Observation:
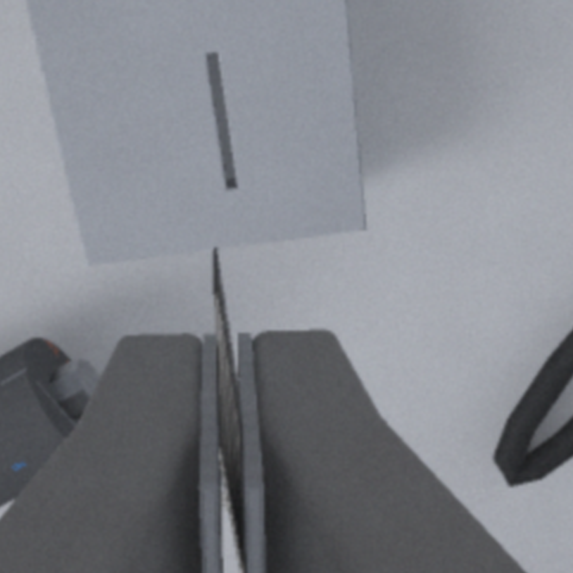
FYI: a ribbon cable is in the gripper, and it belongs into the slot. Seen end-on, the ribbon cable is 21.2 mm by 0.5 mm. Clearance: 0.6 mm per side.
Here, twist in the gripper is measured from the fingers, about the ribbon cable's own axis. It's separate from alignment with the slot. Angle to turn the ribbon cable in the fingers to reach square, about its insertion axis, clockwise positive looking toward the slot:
+7°
